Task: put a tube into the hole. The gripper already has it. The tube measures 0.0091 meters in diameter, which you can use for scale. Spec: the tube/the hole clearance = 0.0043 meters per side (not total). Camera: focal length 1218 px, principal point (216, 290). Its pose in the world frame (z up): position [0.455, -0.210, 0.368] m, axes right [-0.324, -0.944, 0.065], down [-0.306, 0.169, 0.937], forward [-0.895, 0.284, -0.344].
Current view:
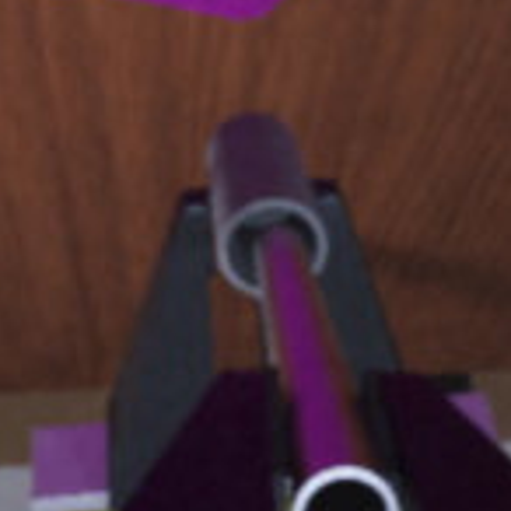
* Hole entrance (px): (273, 249)
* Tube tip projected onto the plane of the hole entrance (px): (274, 228)

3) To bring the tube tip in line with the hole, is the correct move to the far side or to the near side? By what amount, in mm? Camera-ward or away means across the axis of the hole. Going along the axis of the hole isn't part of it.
4 mm to the far side
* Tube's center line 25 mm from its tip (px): (287, 281)
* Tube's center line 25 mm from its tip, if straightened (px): (295, 317)
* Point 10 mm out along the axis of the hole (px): (278, 273)

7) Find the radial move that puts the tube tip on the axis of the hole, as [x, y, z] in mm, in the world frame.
[-3.0, 1.3, 2.9]
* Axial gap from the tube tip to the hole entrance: 10 mm

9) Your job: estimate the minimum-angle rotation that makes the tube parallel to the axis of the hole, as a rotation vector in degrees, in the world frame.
[-3, -14, -2]
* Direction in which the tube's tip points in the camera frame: [0.00, -0.23, 0.97]

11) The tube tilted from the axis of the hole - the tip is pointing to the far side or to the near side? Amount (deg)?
14° to the far side
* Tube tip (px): (279, 250)
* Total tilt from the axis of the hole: 14°
